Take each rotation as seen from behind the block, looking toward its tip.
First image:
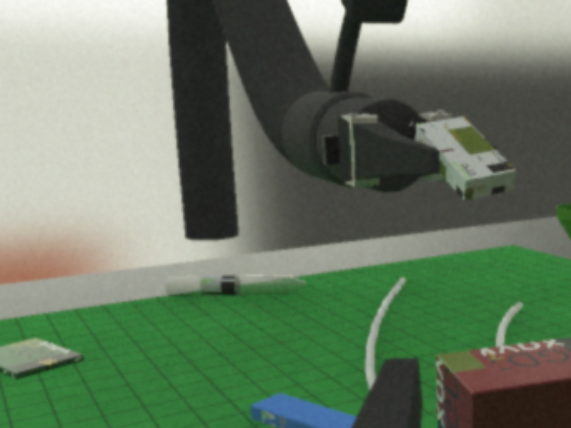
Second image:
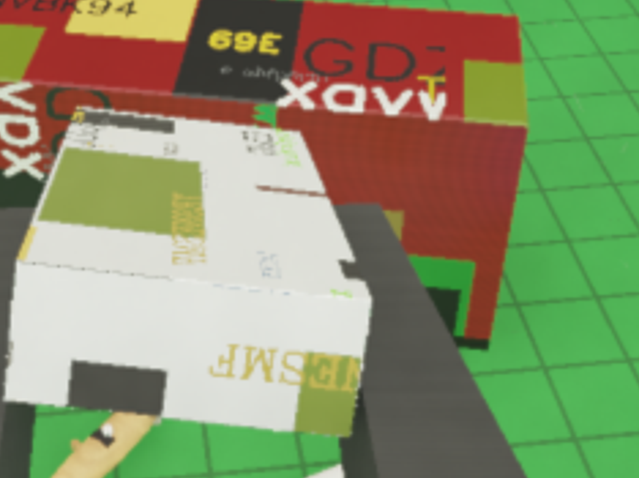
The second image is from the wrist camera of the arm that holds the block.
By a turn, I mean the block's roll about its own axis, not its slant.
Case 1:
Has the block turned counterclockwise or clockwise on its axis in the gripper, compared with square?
clockwise
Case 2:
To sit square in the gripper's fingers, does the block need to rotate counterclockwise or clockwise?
counterclockwise
